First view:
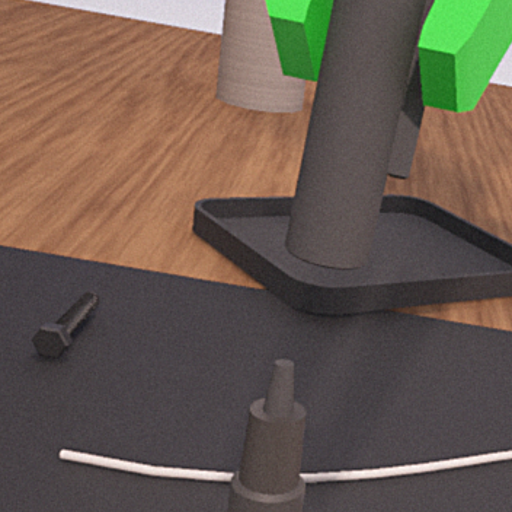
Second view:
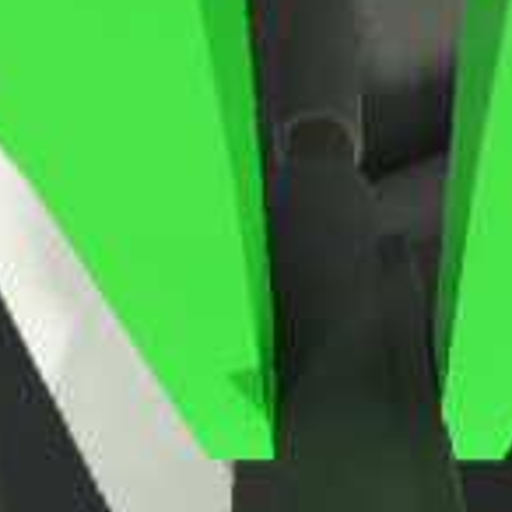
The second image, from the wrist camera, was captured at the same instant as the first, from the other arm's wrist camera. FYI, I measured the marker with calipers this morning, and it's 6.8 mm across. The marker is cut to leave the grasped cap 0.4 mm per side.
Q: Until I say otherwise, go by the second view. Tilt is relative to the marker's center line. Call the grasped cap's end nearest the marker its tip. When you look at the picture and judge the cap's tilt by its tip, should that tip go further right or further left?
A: The tip should go further right.

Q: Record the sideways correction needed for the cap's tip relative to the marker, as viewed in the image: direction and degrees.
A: Right, 3.7°

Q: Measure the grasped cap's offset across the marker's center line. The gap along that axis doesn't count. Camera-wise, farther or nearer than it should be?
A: Nearer

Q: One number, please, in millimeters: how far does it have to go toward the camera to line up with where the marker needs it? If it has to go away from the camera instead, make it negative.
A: -8.8 mm

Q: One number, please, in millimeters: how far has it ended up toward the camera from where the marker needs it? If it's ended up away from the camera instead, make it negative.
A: +8.8 mm
